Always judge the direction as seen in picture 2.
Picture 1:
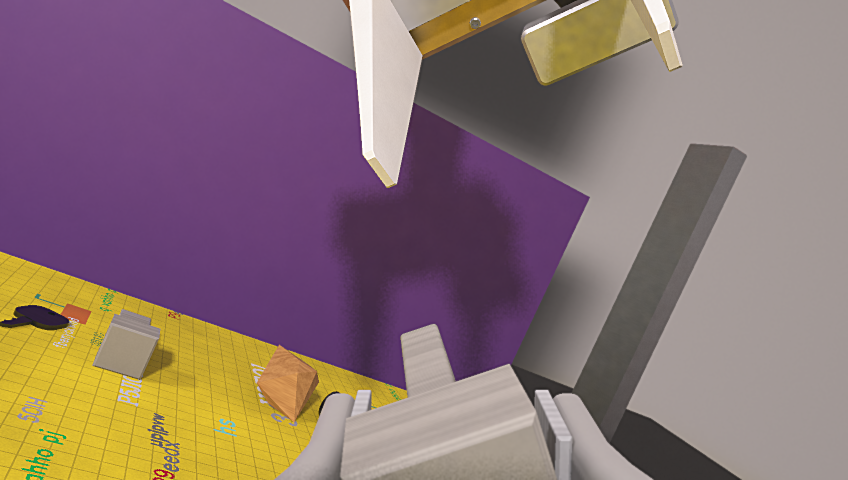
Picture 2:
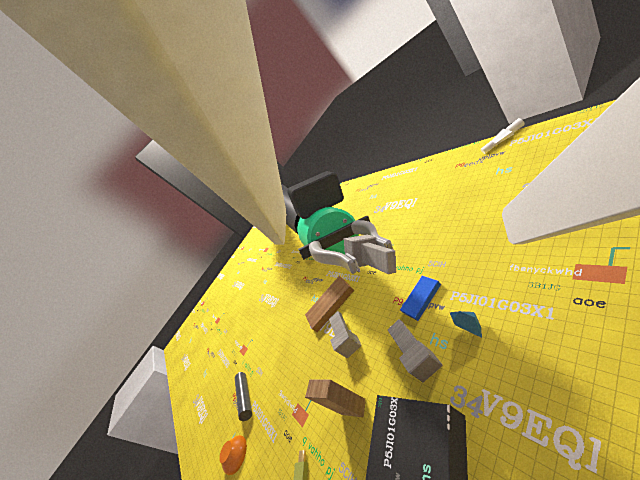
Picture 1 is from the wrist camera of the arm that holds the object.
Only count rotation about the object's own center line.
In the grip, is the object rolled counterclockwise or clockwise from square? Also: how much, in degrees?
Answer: clockwise, 17.8 deg
